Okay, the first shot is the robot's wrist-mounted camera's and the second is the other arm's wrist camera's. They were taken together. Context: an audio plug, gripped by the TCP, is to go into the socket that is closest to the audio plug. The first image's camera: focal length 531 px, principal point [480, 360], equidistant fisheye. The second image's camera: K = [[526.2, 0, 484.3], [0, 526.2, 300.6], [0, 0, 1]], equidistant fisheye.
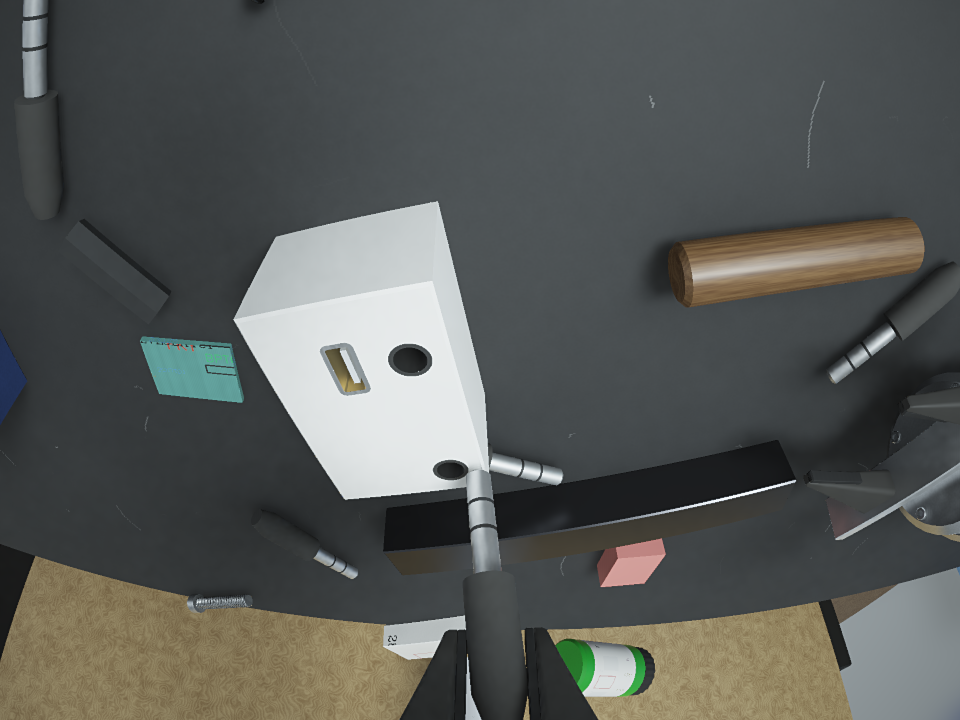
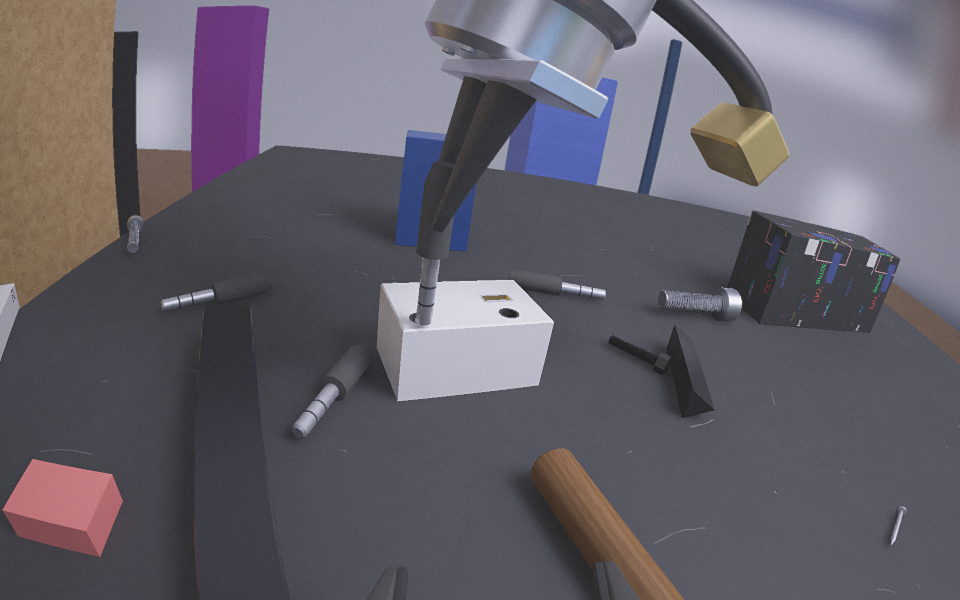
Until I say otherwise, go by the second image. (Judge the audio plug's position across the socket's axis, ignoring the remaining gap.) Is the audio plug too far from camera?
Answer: No

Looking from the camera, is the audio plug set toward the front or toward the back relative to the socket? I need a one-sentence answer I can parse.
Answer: It is set toward the front.

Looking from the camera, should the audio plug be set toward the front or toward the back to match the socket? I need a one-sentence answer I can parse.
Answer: It should be set toward the back.

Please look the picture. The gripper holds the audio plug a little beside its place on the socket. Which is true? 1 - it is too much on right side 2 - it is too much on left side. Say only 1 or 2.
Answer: 1

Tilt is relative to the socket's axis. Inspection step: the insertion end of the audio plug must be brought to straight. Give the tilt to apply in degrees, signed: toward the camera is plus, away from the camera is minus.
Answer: 3°
